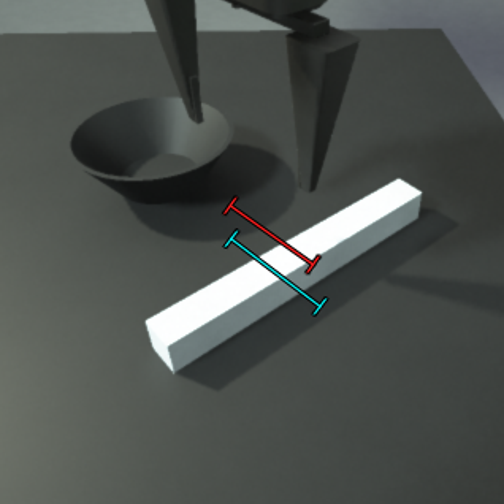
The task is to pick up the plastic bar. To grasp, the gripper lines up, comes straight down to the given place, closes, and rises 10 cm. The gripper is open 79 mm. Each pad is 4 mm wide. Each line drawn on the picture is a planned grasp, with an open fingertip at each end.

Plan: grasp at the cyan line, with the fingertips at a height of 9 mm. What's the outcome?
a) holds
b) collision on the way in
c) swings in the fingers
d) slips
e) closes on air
a
